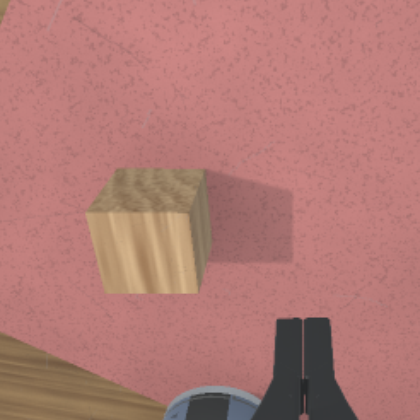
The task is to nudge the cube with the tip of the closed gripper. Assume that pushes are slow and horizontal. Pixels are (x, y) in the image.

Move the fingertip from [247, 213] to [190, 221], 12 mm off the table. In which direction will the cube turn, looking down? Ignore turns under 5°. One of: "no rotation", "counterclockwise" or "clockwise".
no rotation
